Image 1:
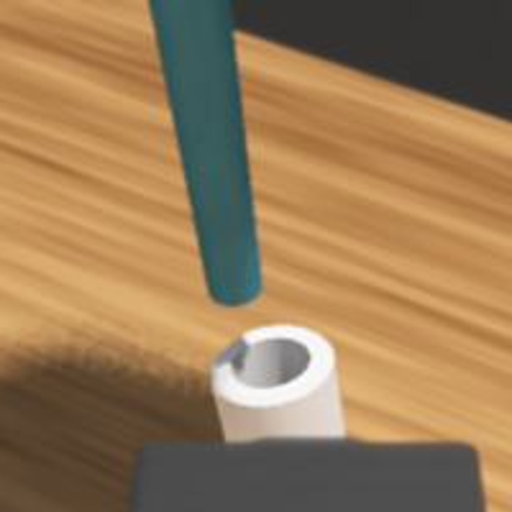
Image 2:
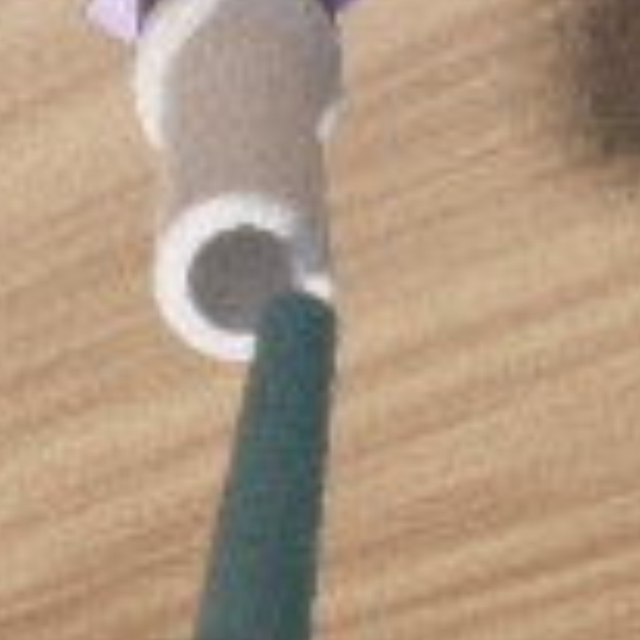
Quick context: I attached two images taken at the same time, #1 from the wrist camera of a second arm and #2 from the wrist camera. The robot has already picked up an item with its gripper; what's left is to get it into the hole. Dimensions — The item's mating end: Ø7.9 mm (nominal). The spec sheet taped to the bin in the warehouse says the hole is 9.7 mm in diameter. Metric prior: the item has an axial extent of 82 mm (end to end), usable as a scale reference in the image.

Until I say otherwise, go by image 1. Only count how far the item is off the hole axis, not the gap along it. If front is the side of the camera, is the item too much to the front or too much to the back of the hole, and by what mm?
Too much to the back, 3.4 mm.
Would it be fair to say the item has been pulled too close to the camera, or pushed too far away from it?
pushed
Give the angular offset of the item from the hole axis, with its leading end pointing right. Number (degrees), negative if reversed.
-2
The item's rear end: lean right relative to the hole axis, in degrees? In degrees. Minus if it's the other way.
2
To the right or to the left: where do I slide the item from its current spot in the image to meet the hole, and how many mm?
To the right, 2.3 mm
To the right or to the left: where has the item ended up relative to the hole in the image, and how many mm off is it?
To the left, 2.3 mm
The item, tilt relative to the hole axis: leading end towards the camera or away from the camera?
Away
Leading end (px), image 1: [235, 287]
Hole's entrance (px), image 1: [270, 362]
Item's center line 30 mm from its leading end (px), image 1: [192, 19]
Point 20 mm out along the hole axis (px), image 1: [238, 201]
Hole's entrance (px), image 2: [244, 281]
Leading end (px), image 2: [297, 326]
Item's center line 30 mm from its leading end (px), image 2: [262, 567]
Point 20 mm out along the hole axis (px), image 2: [249, 423]
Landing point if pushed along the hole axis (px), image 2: [294, 271]
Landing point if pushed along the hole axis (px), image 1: [248, 349]
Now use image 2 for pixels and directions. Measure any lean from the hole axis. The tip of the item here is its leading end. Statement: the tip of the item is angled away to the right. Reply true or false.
true
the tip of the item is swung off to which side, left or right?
right
